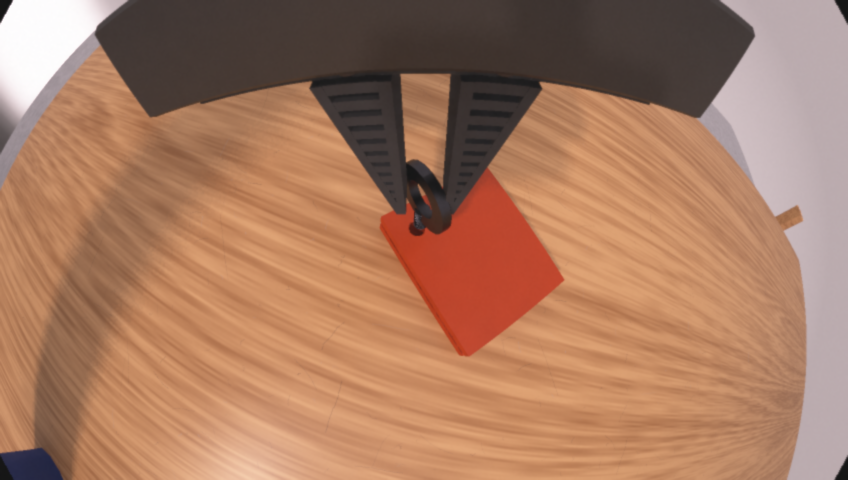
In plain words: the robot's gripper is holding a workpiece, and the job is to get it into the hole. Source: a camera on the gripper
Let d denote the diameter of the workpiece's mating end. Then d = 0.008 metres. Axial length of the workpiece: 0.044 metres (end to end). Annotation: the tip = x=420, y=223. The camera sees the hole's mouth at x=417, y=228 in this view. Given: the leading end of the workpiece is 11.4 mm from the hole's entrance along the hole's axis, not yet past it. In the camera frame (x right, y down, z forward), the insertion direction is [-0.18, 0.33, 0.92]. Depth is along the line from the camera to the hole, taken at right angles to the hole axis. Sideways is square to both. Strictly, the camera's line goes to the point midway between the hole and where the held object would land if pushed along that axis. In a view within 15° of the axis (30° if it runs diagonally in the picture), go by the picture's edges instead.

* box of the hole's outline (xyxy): [409, 220, 425, 235]
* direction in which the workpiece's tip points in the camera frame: [-0.07, 0.38, 0.92]
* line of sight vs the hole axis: 24 degrees
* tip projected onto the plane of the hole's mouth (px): x=417, y=230

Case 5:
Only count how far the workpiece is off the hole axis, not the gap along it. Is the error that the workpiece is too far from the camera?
No

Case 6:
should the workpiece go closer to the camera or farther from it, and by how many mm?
farther from the camera, 1.5 mm

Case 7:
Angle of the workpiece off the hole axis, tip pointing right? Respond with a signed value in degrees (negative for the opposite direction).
7

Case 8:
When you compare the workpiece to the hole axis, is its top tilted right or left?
left
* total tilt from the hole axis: 7 degrees
